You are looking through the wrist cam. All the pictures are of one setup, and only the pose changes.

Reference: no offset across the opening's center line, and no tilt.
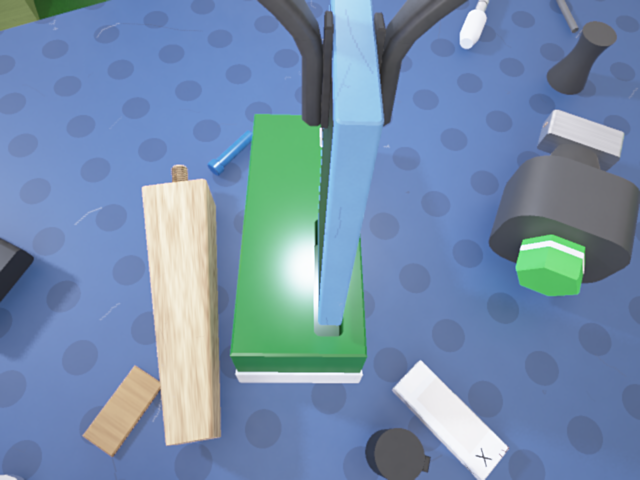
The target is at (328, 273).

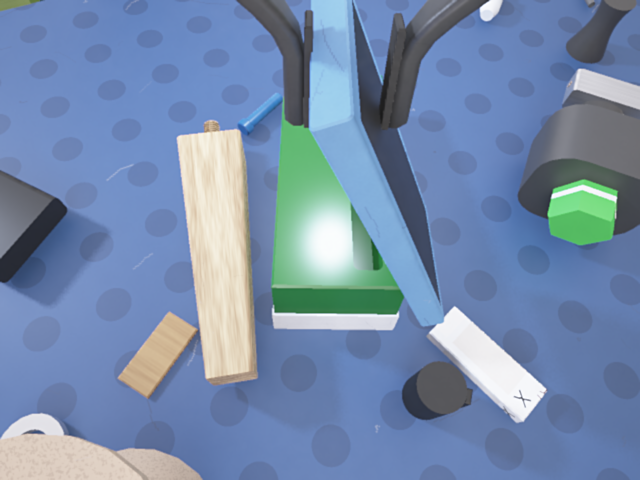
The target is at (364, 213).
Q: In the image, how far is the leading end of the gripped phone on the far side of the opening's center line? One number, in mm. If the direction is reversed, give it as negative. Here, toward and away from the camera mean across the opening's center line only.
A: -16.0

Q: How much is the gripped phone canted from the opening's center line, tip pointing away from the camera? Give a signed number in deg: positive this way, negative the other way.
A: 9

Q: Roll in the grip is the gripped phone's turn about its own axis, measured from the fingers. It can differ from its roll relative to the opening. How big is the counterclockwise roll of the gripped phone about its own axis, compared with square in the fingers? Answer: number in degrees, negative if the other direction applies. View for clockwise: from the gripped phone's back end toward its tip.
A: 0
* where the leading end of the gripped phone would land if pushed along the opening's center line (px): (422, 265)

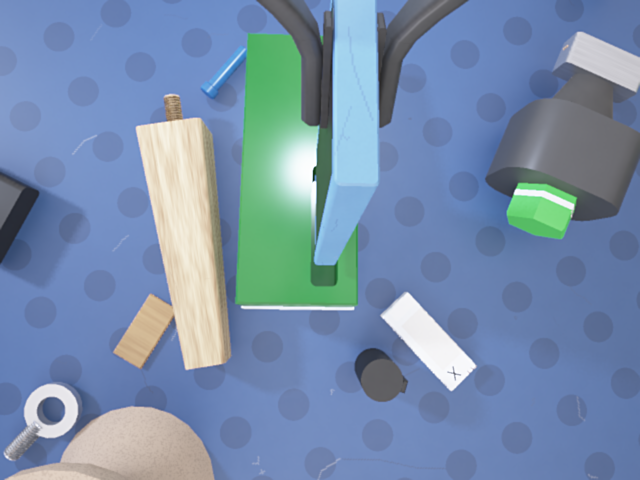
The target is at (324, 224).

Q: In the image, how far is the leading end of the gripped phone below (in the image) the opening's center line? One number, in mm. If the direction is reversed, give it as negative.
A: -6.5

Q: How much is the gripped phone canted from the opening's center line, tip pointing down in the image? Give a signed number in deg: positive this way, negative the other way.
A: 1

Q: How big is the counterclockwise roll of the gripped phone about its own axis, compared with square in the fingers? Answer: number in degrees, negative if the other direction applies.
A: 0
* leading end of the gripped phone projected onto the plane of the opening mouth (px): (324, 209)

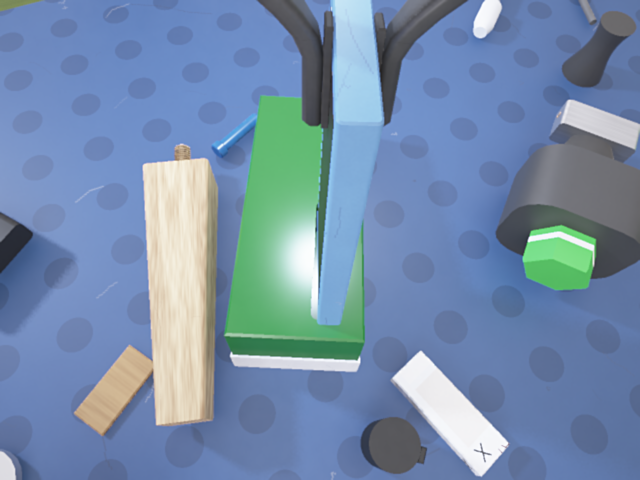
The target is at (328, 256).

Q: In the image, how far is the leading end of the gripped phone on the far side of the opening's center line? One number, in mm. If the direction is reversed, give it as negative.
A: -3.4

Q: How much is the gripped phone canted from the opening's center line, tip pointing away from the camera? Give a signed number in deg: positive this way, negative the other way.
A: 0

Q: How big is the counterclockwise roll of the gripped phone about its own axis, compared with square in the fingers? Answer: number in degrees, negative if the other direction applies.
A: 0
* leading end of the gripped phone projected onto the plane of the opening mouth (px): (328, 264)

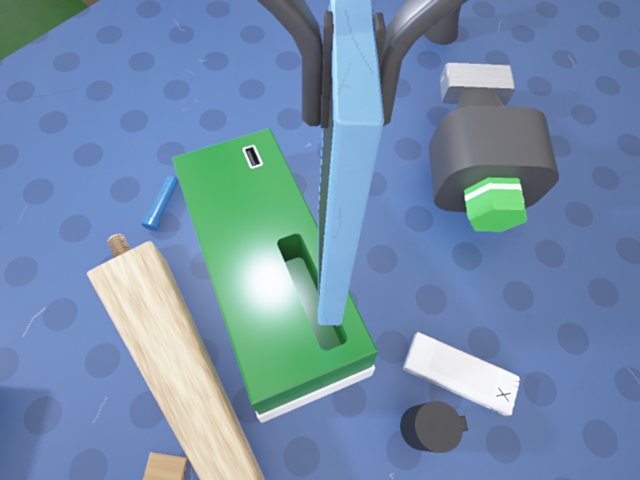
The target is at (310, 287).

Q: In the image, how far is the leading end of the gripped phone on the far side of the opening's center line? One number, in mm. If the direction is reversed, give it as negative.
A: 5.1

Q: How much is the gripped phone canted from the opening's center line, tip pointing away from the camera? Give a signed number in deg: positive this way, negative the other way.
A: -1

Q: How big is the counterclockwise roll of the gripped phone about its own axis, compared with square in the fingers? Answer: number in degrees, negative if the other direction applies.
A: 0
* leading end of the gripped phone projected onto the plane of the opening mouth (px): (328, 276)

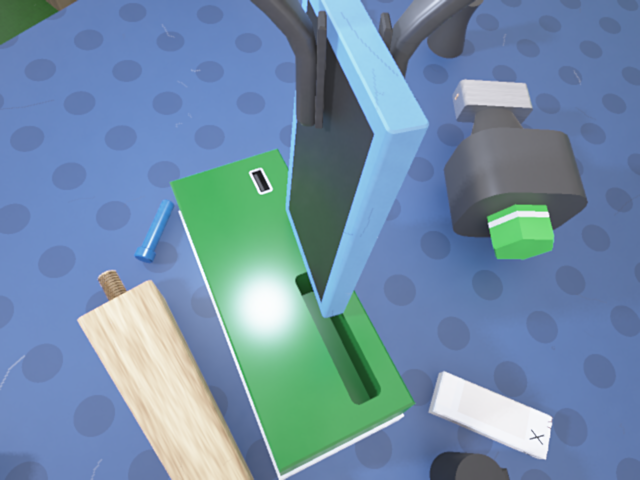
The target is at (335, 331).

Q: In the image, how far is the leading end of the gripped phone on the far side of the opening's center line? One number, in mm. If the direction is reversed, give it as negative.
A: 28.0

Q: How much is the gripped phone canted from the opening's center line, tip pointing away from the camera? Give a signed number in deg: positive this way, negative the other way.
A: 1

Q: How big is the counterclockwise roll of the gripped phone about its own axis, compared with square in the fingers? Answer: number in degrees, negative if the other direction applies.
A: 18
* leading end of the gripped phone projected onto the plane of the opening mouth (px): (313, 259)

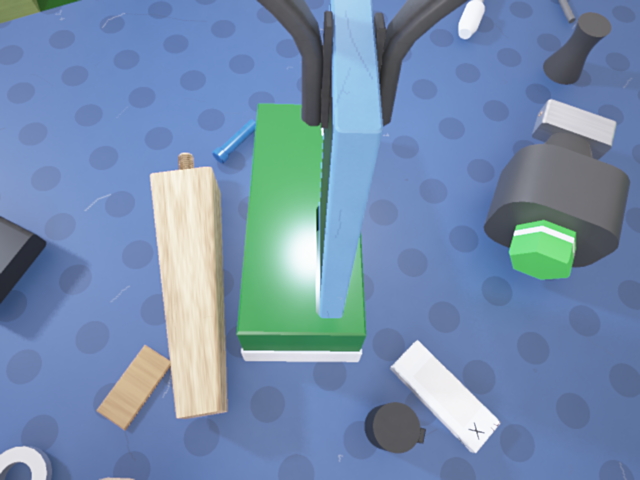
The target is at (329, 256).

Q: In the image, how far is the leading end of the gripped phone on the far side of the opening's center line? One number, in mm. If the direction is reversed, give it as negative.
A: -6.5

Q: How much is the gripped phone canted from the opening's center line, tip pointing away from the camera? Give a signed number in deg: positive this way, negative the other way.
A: 1

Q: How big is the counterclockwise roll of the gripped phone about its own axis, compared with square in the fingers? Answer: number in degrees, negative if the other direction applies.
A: 0
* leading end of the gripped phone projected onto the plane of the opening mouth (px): (328, 270)

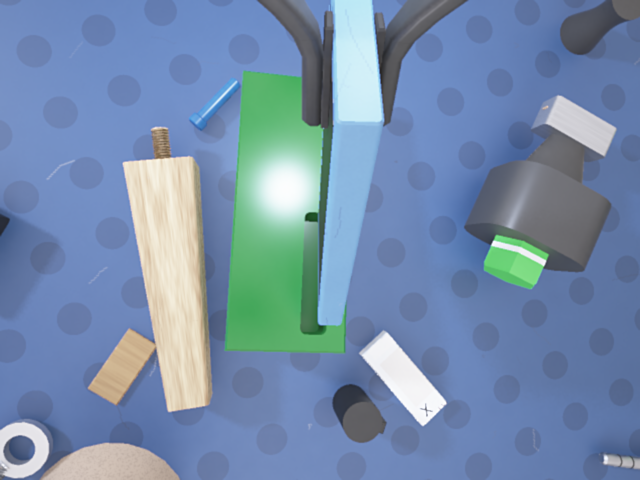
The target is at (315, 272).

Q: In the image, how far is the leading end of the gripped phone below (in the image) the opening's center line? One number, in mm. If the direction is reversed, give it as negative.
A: -1.7

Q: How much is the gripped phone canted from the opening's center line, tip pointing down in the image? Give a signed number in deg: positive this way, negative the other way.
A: 22

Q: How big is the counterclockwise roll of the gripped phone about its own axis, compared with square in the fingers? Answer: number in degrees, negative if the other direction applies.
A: 0
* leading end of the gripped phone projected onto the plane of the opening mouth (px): (321, 268)
